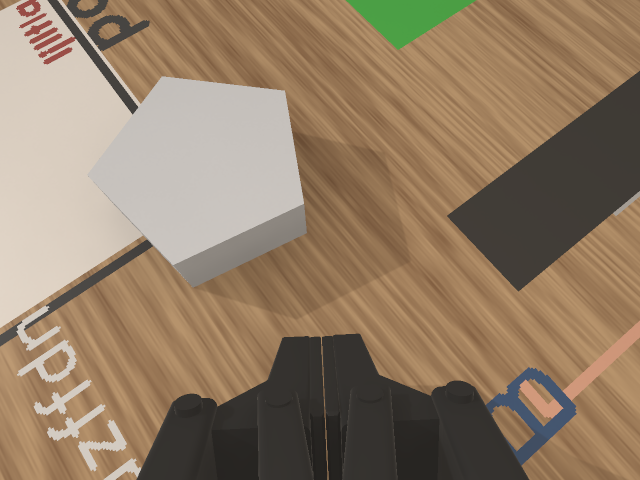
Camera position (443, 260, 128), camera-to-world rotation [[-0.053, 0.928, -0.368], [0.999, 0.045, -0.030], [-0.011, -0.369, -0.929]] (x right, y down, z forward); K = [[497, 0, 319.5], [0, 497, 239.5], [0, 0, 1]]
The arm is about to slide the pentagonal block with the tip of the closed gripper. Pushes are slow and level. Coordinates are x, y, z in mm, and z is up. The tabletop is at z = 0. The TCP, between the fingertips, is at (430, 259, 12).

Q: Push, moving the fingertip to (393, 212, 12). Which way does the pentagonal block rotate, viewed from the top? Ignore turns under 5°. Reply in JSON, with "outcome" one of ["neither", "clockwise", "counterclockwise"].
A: {"outcome": "clockwise"}

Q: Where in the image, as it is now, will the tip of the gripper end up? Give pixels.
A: (148, 215)

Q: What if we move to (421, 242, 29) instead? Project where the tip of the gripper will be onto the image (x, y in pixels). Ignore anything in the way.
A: (241, 310)

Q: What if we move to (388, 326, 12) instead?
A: (595, 218)
